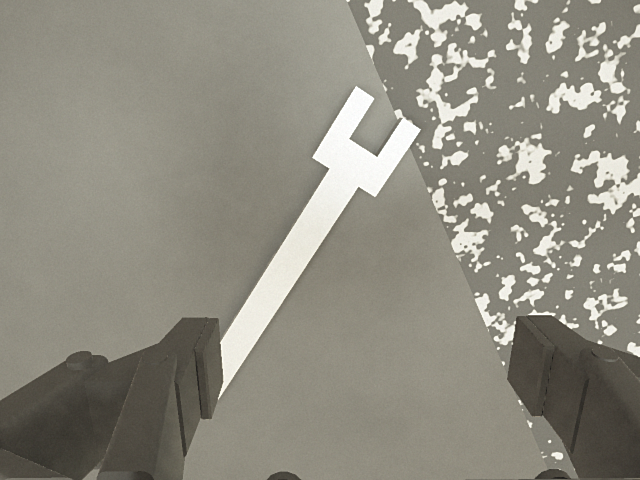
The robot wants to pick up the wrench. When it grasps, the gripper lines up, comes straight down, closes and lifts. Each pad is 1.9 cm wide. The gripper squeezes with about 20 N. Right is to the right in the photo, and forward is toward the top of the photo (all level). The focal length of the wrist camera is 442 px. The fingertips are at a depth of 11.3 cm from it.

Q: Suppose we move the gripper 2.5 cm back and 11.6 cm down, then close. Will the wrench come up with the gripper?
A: No.

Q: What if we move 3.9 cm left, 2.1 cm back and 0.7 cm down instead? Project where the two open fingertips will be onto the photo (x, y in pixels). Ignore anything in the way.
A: (92, 403) and (352, 401)

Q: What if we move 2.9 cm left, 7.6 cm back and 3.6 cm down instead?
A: (178, 471) and (371, 470)
